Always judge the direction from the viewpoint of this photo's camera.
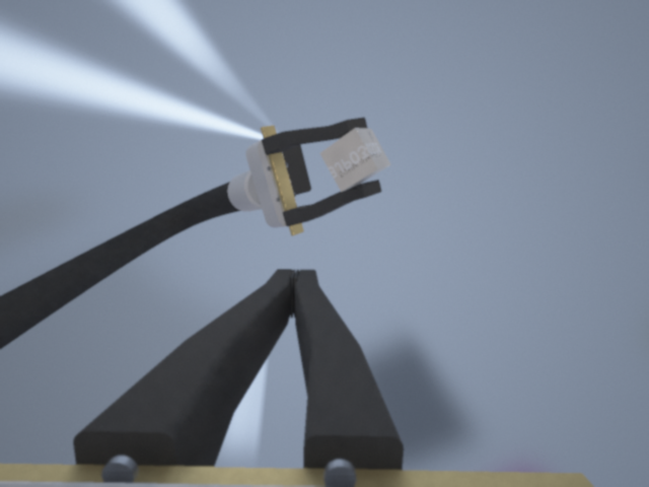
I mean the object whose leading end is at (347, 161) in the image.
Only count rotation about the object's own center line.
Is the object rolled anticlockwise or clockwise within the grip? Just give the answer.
anticlockwise

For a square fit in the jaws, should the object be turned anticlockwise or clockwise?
clockwise
